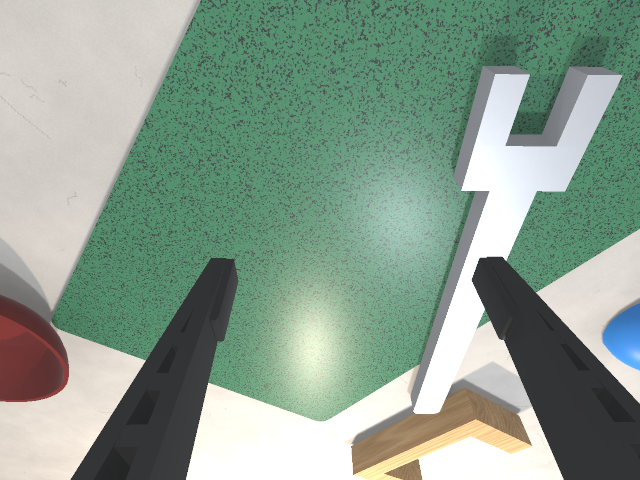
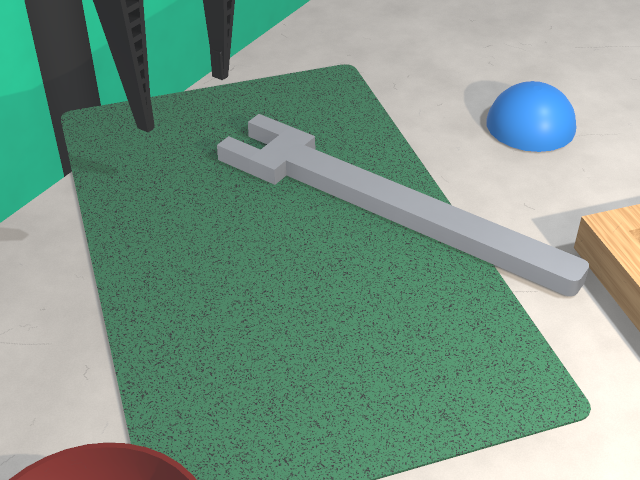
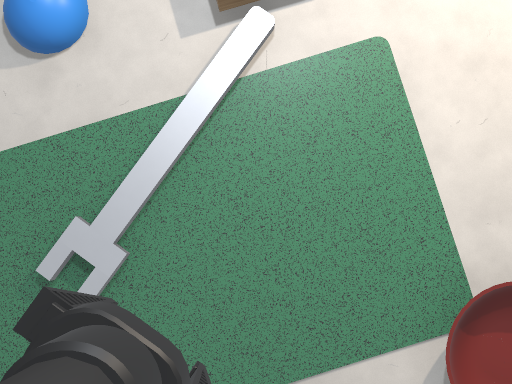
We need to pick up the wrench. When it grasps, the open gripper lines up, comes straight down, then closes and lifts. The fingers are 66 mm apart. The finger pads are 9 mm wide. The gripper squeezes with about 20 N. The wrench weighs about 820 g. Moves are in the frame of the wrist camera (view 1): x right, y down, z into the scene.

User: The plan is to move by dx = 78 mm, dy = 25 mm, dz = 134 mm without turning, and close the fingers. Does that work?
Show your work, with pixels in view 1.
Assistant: Open fingertips: (404, 291) and (506, 290)
Their height above the table: 7 mm
Way in: clear.
The fingers overlap it by 7 mm from their tips.
Width at the pads: 23 mm
Once gripped, the pads press on it head-on.
Weight: about 820 g
Center of mass: (469, 285), 5 mm horizontally from the middle of where it's gripped
The pads can hold that.
Answer: Yes.
